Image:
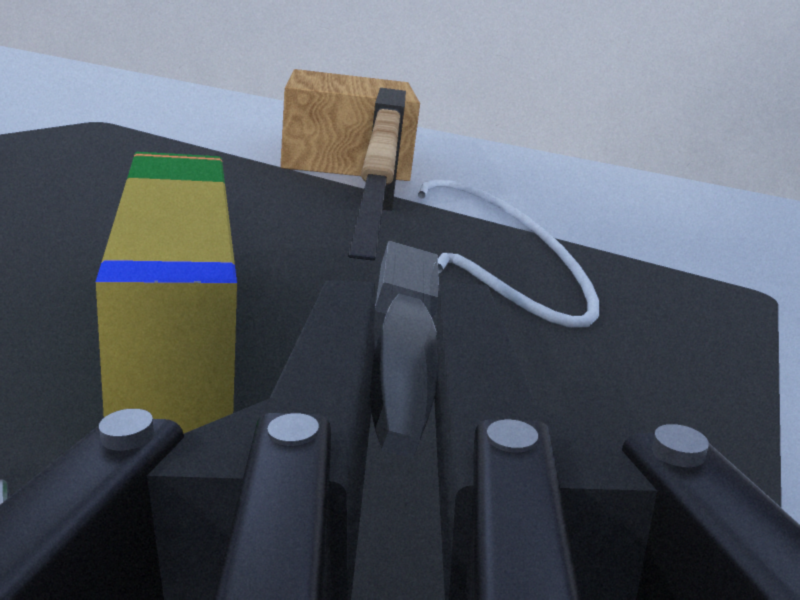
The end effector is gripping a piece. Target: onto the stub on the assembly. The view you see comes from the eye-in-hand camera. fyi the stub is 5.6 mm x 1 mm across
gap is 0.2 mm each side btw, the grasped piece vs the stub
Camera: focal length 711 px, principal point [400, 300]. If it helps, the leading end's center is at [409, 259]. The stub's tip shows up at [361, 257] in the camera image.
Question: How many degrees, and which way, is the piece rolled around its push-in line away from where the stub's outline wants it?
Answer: 9.5° clockwise.
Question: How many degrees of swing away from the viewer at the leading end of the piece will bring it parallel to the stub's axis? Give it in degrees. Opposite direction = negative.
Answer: 0.8
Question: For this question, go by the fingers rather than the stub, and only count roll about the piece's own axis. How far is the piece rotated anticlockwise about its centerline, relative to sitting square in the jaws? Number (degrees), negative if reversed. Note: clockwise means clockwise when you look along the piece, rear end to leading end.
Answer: -15.2
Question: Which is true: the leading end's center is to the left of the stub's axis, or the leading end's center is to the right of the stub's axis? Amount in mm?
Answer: 9.7 mm right
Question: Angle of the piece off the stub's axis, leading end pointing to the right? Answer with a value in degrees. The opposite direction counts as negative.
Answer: 0.5
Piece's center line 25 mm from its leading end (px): [406, 313]
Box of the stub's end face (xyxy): [348, 253, 375, 261]
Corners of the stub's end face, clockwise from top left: [348, 253], [375, 256], [374, 261], [348, 258]
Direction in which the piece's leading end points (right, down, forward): [0.03, -0.42, 0.91]
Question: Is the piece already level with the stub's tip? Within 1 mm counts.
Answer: Yes
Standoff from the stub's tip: 0.2 mm
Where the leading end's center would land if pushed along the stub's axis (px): [409, 259]
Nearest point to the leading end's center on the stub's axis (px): [361, 257]
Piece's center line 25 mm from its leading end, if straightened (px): [408, 312]
